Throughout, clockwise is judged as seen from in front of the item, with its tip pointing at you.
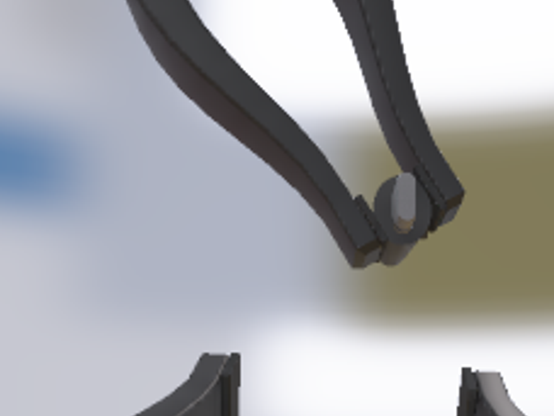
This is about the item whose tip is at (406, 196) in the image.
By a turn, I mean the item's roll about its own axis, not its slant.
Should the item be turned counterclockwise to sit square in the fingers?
yes
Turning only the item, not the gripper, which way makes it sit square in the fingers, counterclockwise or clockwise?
counterclockwise
